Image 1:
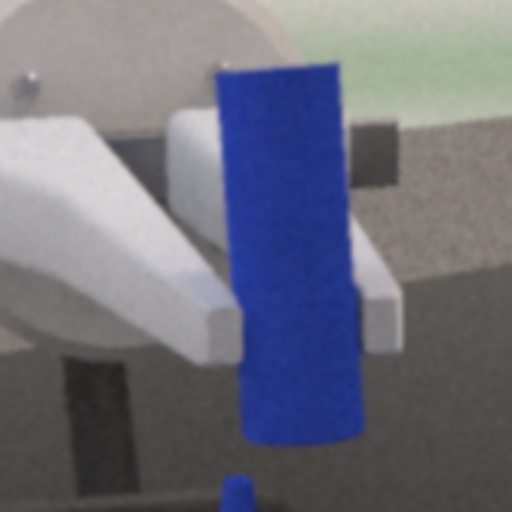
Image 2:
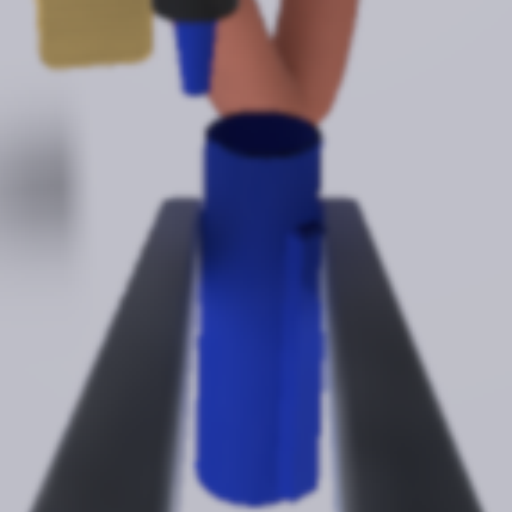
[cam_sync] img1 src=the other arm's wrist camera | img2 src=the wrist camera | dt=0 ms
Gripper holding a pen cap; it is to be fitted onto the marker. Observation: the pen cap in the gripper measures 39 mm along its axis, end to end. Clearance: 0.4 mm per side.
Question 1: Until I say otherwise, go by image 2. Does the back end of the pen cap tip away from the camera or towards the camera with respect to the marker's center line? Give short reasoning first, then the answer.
Leading end at x=263, y=131
30 mm back along its center line: x=254, y=393
If it were straight, that would be at x=263, y=377
The difference has a component of 16.6 px towards the camera
At about 6.04 px/mm, that's 16.6 / 6.04 = 2.7 mm
Its back end leans asin(2.7 / 30) = 5° that way, so its leading end points away from the camera
Final answer: Towards
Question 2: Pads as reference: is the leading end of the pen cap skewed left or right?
Right
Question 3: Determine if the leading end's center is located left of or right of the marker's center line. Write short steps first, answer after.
Leading end at x=263, y=131, marker at x=196, y=90
Gap along the axis ≈ 4.7 mm
Pushed straight on, it lands at x=263, y=90
Its miss has a component of 67.5 px right
Scale that way ≈ 9.39 px/mm
Offset = 67.5 / 9.39 = 7.2 mm
Final answer: Right
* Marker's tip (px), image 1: x=238, y=480
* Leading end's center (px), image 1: x=303, y=433
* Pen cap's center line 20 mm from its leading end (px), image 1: x=290, y=248
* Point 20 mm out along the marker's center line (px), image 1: x=233, y=298
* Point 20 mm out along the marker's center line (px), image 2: x=198, y=259
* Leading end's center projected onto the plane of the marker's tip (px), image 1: x=304, y=475
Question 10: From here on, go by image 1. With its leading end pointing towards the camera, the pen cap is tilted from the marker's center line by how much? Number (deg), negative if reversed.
5
